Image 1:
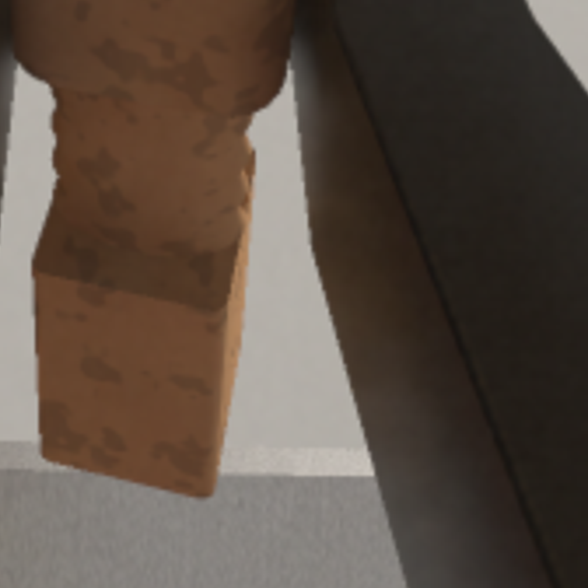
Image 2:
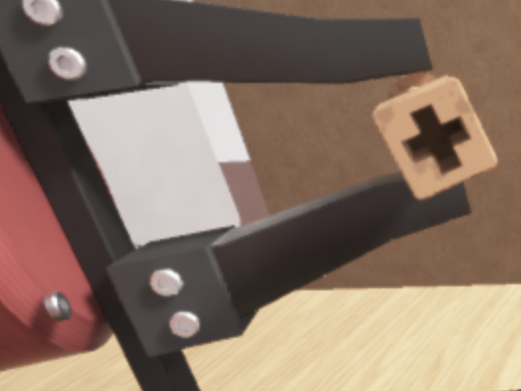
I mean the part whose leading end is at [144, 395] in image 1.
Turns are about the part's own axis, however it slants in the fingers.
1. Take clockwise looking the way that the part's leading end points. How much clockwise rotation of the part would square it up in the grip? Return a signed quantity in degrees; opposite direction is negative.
-12.7
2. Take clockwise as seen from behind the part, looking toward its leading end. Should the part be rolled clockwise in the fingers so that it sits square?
no
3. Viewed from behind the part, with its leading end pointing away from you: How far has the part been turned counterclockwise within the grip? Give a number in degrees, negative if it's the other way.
-12.7
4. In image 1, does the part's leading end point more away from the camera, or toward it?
away
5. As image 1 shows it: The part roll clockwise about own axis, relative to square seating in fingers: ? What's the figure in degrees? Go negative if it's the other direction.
12.7
